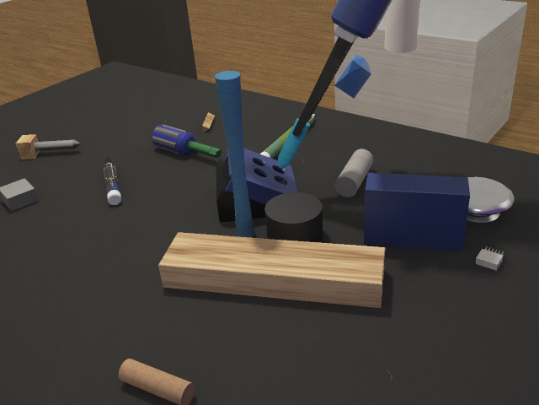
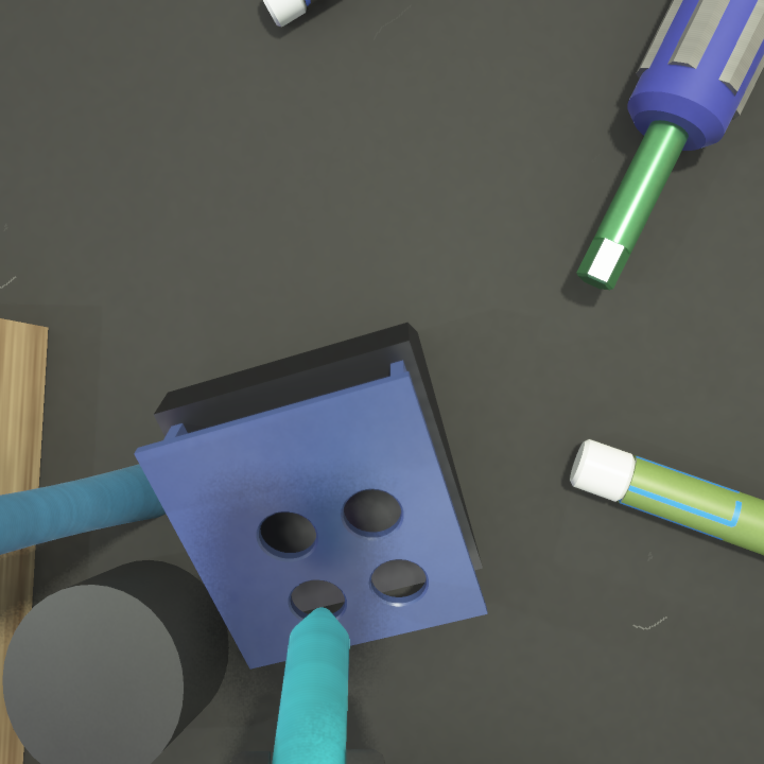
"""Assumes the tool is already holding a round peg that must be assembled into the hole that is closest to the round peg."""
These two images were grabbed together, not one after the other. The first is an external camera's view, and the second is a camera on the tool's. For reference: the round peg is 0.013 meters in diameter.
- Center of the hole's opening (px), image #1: x=281, y=180
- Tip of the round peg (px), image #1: x=280, y=167
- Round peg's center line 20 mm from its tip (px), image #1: x=289, y=148
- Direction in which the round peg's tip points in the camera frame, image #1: [-0.41, 0.80, 0.43]
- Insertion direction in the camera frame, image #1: [-0.42, 0.79, 0.45]
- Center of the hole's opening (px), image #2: x=317, y=602
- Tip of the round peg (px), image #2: x=321, y=615
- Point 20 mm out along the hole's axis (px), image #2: x=309, y=668
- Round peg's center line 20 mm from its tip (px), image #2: x=315, y=687
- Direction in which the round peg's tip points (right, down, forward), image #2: [-0.02, -0.41, 0.91]
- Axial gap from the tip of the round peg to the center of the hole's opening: 10.1 mm
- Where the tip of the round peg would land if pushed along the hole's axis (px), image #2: x=325, y=584
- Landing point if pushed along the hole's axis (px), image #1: x=275, y=176

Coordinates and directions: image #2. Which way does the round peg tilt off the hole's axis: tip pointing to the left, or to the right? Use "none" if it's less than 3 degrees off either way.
none

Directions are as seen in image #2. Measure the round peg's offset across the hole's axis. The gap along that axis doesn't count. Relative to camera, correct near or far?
Far

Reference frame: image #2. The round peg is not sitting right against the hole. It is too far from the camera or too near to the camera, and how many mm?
Too near to the camera, by 6.0 mm.
